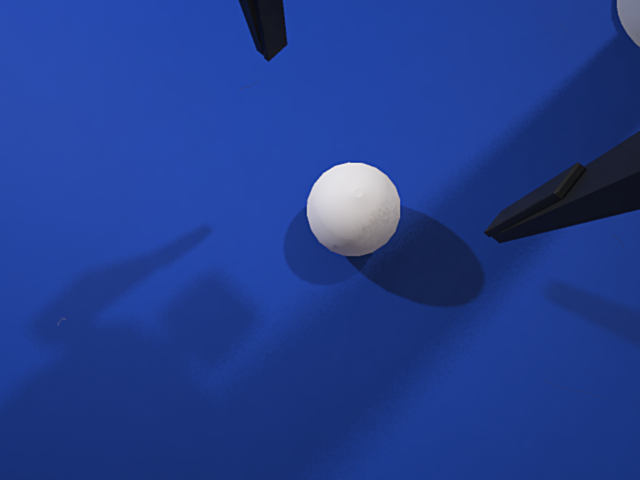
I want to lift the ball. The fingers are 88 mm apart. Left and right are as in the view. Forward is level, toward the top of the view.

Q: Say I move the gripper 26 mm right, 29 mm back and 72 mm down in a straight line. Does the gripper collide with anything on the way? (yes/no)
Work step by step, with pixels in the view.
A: Path of the gripper's tip: (378, 133) to (408, 263)
Height above the table: 96 mm to 23 mm
After 63 mm, a finger hits the ball at (334, 175).
Answer: yes
